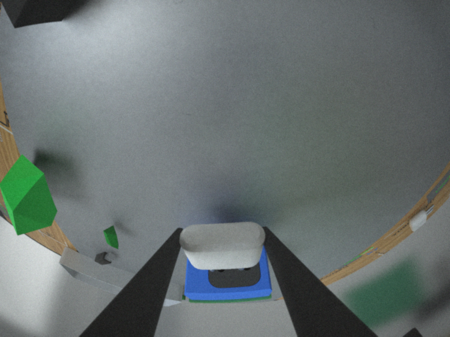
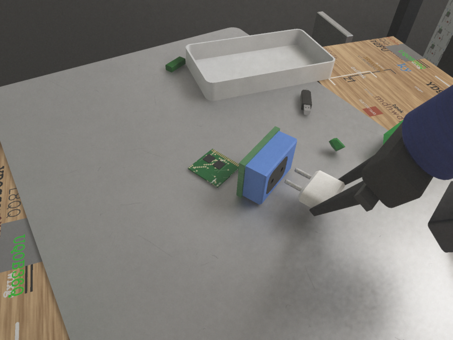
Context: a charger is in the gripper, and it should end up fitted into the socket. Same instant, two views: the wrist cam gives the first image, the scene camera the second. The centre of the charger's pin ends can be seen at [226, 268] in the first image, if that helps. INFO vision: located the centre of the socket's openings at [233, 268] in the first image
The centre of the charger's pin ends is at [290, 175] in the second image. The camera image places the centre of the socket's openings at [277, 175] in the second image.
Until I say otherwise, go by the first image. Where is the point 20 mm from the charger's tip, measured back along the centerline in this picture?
[225, 257]

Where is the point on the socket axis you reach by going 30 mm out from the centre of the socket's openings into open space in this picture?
[231, 252]

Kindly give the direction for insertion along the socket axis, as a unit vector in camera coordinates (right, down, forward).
[0.09, 0.77, 0.64]

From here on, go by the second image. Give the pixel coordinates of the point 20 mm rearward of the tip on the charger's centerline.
[309, 185]

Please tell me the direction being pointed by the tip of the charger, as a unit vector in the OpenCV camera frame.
[-0.80, -0.46, 0.38]

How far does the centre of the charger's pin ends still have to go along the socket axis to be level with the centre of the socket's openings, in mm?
11.7 mm

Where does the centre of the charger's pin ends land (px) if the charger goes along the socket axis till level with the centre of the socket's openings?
[279, 169]

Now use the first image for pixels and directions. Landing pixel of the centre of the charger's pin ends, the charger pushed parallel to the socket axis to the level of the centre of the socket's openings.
[228, 273]

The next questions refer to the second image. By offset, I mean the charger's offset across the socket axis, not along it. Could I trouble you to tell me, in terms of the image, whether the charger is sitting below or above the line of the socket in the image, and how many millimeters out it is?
Above, 5.9 mm

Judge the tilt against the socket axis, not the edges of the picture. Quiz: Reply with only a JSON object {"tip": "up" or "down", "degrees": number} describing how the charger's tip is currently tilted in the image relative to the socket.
{"tip": "up", "degrees": 2}

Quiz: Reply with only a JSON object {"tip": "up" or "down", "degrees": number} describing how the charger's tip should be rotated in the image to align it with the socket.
{"tip": "down", "degrees": 2}

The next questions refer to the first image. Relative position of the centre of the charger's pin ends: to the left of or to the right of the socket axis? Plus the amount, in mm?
4.9 mm left

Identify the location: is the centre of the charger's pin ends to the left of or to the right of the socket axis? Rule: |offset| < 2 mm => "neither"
left
